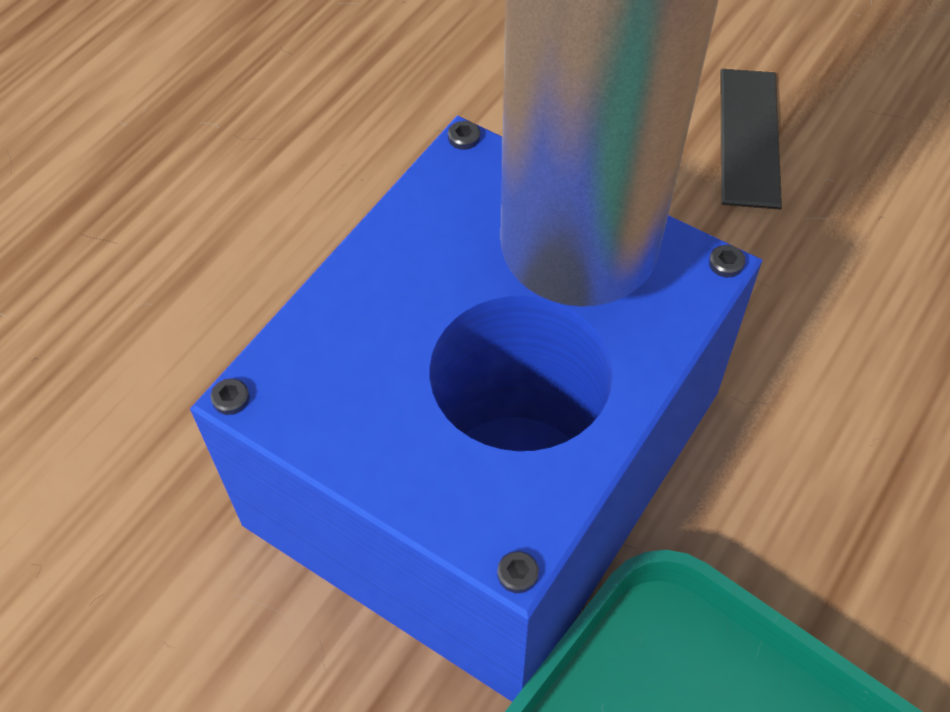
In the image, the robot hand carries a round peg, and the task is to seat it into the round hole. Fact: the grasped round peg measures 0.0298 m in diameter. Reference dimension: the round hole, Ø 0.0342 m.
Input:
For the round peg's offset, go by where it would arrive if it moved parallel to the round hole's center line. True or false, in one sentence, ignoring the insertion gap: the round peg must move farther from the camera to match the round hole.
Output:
False, it must not move farther from the camera.
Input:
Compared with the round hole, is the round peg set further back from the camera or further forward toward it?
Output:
Further back
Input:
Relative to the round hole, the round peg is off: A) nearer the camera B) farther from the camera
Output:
B
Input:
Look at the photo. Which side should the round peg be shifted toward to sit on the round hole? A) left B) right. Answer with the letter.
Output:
A
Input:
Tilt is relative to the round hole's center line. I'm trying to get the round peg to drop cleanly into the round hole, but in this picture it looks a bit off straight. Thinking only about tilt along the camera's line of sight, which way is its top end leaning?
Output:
Toward the camera
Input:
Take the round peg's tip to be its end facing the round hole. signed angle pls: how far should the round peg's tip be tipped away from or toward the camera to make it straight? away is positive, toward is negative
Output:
-3°
